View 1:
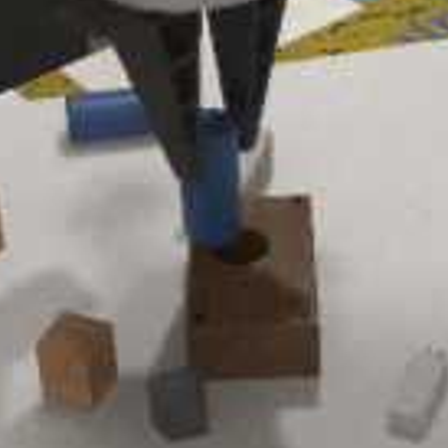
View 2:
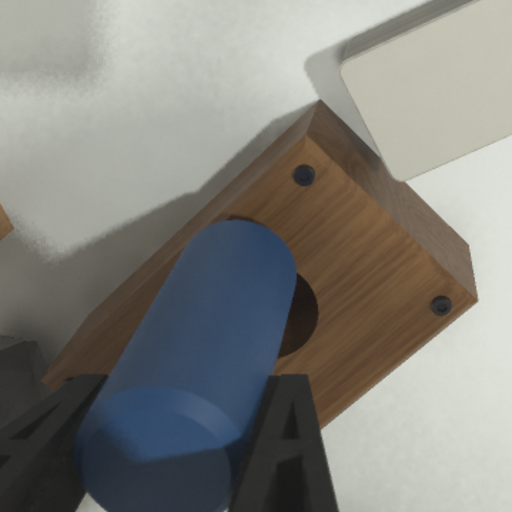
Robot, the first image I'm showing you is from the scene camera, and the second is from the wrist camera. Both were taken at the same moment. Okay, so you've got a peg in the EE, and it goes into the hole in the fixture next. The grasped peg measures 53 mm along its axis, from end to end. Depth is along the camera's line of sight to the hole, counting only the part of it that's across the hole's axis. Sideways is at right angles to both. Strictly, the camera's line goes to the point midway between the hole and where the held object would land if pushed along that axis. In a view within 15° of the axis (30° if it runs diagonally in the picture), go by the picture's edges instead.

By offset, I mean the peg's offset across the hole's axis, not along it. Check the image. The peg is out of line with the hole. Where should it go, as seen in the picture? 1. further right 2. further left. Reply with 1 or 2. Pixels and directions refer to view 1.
1
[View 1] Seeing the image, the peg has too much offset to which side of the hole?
The left
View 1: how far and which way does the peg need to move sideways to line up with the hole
10 mm right
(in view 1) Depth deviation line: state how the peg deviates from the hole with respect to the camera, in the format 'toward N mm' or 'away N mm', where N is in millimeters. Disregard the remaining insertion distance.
away 6 mm
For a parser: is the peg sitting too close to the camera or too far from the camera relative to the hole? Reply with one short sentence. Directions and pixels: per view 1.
It is too far from the camera.
